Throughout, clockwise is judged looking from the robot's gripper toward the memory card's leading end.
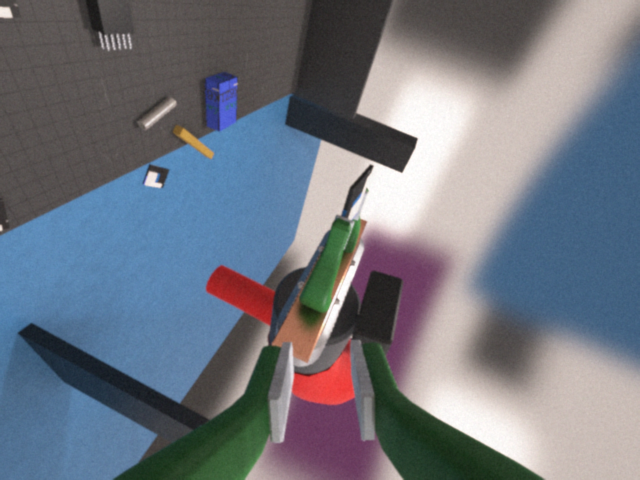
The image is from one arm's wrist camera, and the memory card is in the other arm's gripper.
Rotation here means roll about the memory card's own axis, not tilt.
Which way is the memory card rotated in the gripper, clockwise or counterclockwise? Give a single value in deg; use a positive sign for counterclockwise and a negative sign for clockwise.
8
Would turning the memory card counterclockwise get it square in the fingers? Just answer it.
no
